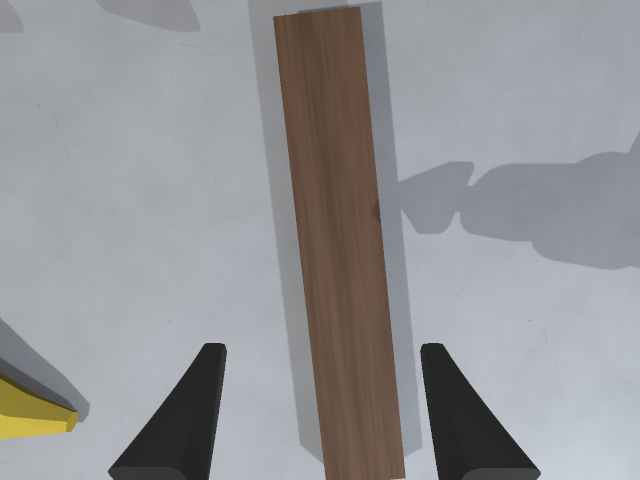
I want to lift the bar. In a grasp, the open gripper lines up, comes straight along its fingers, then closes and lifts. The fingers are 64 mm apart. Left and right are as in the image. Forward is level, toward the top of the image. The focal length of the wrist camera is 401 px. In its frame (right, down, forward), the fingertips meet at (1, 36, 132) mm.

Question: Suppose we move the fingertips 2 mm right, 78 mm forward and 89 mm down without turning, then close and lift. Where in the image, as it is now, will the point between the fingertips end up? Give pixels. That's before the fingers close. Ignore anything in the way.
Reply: (327, 146)

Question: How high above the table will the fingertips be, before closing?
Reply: 9 mm

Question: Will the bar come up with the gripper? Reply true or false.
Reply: true
